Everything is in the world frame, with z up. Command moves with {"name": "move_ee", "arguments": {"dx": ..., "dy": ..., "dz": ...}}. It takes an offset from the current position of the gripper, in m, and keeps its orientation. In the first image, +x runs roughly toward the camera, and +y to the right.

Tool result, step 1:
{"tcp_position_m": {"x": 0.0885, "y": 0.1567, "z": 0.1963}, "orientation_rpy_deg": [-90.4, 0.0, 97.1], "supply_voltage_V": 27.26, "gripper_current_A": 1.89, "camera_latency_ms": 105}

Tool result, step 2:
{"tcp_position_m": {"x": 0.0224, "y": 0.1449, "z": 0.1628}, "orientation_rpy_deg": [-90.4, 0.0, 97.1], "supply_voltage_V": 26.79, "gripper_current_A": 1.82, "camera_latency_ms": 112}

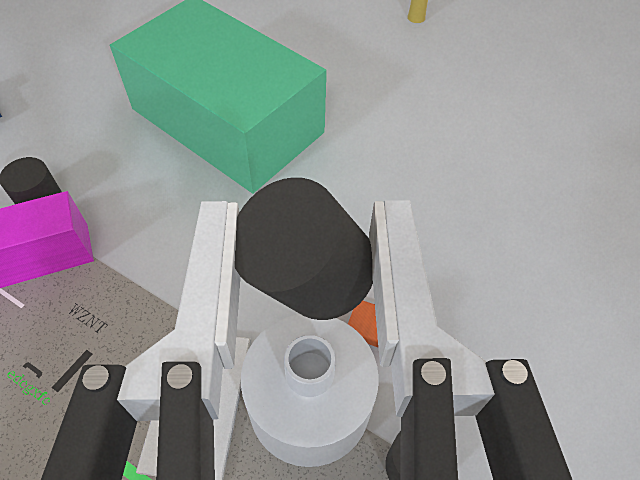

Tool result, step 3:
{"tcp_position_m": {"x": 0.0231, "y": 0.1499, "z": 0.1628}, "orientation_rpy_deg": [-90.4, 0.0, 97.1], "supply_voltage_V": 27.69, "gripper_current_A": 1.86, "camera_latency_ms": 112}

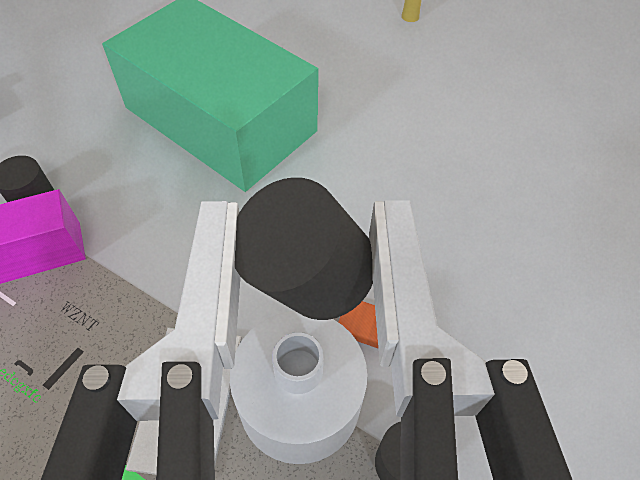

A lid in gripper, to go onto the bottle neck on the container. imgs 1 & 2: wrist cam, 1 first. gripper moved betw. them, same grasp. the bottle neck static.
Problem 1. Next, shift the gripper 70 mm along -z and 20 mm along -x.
{"name": "move_ee", "arguments": {"dx": -0.0200, "dy": 0.0000, "dz": -0.0700}}
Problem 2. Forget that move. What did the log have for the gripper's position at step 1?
{"x": 0.0885, "y": 0.1567, "z": 0.1963}
